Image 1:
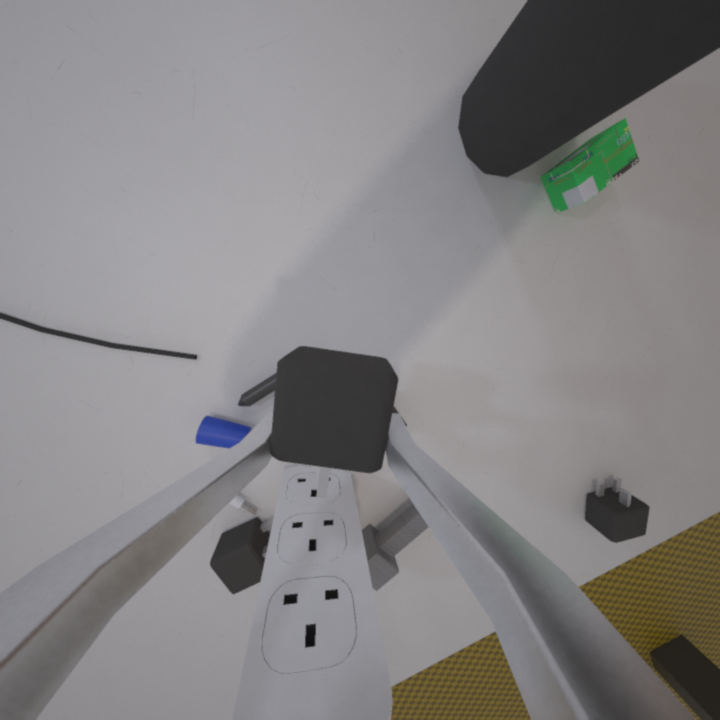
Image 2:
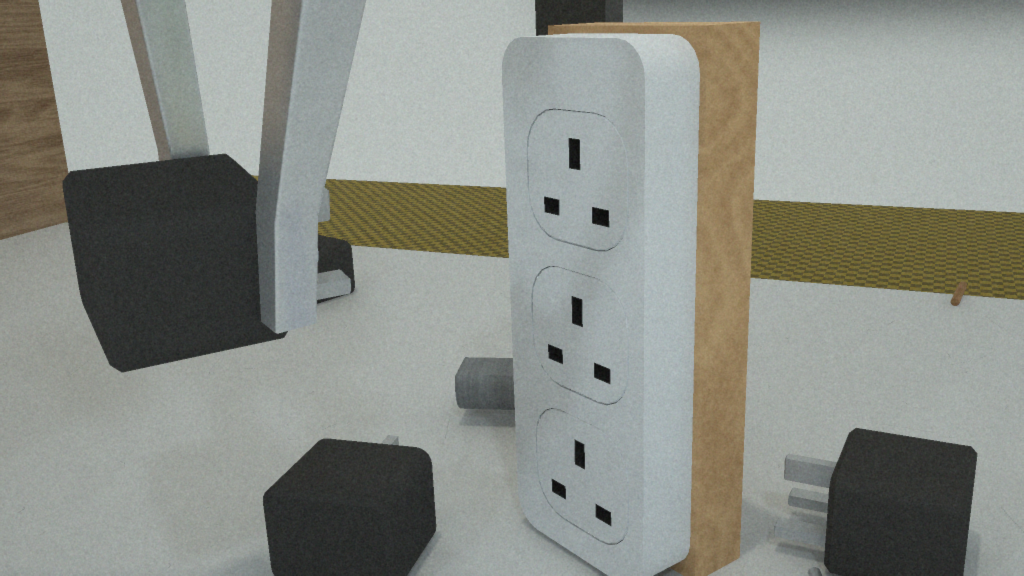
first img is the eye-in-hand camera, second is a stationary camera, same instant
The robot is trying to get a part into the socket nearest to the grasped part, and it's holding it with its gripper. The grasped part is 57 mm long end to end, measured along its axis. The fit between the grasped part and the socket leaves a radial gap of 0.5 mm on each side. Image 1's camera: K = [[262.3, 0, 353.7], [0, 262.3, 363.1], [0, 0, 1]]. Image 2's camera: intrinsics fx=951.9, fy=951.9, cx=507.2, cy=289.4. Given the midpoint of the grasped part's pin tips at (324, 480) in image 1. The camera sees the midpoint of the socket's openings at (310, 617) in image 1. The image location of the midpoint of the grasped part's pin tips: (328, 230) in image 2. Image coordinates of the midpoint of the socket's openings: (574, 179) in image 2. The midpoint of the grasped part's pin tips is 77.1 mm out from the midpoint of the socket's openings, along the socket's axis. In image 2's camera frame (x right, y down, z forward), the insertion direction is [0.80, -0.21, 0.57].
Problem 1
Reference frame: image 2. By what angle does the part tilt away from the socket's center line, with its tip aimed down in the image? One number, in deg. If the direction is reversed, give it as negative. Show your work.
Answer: Tip at (328, 230)
50 mm back along its center line: (120, 264)
If it were straight, that would be at (125, 268)
The difference has a component of 5.3 px up in the image
At about 4.47 px/mm, that's 5.3 / 4.47 = 1.2 mm
Its tail end leans asin(1.2 / 50) = 1° that way, so its tip points down in the image
So: 1
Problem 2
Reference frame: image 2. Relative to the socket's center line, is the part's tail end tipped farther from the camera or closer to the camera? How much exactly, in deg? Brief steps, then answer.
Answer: If it were straight, the part would be seen about 65° from end-on
It's seen about 71° from end-on
Its tail end leans 71 - 65 = 6° farther from the camera, so its tip points closer to the camera
So: 6° farther
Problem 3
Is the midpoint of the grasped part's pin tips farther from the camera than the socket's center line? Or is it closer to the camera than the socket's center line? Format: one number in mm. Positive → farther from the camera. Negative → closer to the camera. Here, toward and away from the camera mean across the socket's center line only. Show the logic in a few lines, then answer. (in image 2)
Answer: Image 2: tip at (328, 230), socket at (574, 179)
Image 1: tip at (324, 480), socket at (310, 617)
Let g be the gap along the axis, d the offset away from image 2's camera, and s the offset downward in image 2
s ≈ 1.4 mm
In image 2 it looks 63.2 mm out along the axis: 0.77 g + 0.64 d = 63.2
In image 1 it looks 5.8 mm across the axis (right is positive): 0.97 d - 0.22 s = 5.8
Solving: g = 76.8 mm, d = 6.3 mm
So: 6.3
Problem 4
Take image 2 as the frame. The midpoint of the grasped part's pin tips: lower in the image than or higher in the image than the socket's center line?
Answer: lower
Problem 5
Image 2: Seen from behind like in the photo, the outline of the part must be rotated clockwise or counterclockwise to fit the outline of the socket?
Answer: counterclockwise
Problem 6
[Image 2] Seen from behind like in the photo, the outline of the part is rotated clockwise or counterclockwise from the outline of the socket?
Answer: clockwise
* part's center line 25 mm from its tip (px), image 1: (331, 430)
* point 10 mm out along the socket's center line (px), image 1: (311, 602)
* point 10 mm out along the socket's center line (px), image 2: (548, 184)
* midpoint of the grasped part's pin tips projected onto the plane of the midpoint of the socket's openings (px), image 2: (562, 186)
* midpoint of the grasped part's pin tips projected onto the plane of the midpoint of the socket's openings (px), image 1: (322, 609)
